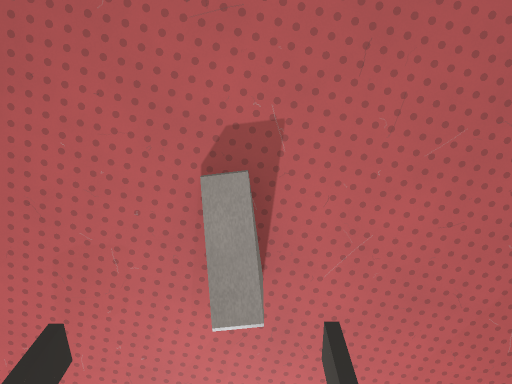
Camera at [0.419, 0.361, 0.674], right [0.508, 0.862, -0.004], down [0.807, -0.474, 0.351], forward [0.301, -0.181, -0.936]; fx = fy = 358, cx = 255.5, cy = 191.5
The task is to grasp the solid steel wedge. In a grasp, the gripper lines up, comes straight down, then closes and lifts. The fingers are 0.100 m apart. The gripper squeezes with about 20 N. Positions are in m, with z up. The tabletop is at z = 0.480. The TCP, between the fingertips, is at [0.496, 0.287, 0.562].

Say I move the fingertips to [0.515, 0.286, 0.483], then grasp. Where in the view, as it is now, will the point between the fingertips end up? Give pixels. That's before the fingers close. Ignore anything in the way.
[231, 266]

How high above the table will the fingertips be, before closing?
0.003 m

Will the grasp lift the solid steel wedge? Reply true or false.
true

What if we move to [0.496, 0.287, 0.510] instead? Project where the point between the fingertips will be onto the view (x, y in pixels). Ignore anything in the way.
[211, 267]

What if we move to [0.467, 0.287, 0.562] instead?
[152, 285]

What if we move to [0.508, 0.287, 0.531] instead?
[219, 308]

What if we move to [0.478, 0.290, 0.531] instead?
[190, 260]

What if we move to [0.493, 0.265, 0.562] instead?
[147, 355]

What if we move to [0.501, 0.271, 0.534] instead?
[183, 316]

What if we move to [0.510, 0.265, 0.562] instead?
[170, 383]
